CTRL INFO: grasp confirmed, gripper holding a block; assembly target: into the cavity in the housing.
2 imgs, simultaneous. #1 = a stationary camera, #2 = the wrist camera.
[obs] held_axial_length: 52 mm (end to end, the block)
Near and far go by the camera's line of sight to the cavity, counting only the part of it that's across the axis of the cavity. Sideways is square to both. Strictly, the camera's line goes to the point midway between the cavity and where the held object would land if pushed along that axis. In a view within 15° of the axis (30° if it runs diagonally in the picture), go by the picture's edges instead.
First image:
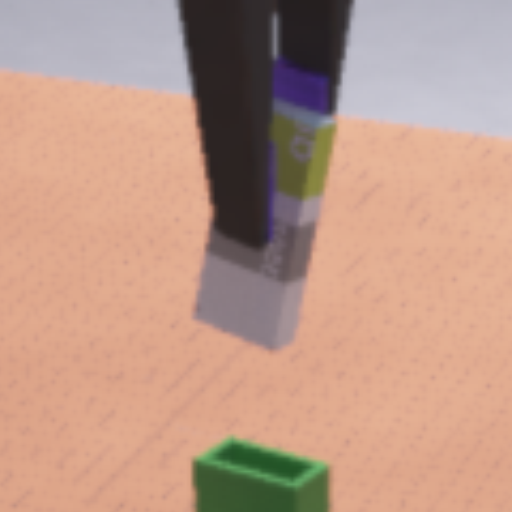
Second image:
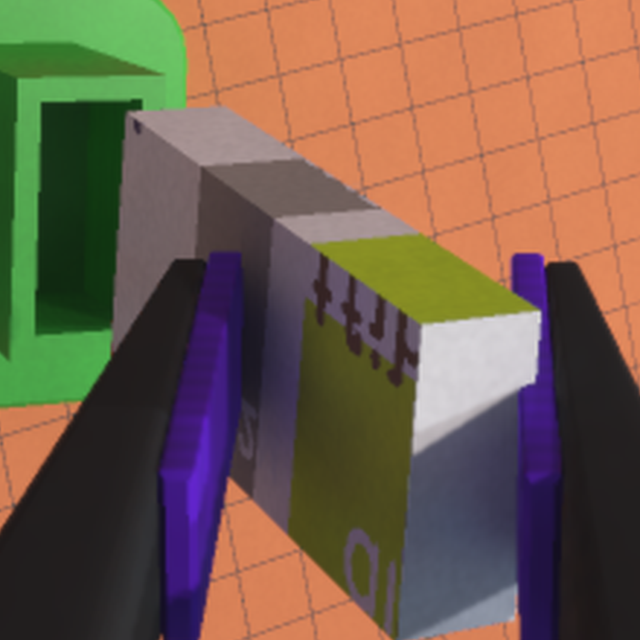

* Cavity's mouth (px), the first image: (262,461)
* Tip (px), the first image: (243,330)
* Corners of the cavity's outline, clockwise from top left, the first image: (207,457), (232,441), (317,464), (292,481)
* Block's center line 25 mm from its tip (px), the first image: (263,224)
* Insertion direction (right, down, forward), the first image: [-0.06, 0.92, 0.40]
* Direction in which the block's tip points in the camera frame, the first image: [-0.23, 0.90, 0.37]
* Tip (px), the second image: (167,230)
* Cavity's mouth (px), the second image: (89,216)
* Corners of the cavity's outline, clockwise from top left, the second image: (41,101), (143,99), (136,328), (34,335)
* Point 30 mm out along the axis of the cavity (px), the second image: (184,273)
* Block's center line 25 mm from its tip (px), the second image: (294,333)
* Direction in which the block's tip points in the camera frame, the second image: [-0.49, -0.13, 0.86]
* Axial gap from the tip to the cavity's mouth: 31.1 mm
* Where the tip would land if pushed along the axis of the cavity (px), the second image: (70,177)
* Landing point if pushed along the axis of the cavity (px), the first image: (242,460)
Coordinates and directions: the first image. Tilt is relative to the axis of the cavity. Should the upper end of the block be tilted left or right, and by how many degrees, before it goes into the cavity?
Left, 9.7 degrees
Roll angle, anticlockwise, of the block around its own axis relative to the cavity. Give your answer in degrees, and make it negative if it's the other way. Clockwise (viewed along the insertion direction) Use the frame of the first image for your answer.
0.7
